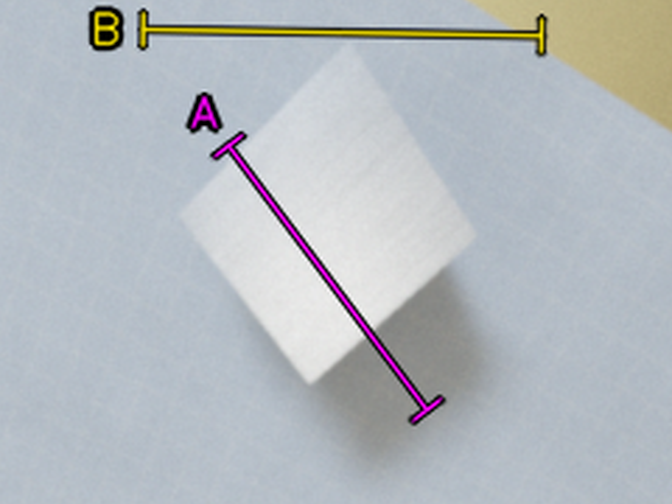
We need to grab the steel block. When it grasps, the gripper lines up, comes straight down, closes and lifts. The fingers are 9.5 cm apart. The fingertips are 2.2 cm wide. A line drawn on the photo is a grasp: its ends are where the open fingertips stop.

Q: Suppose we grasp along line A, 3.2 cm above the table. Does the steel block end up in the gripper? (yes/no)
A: yes
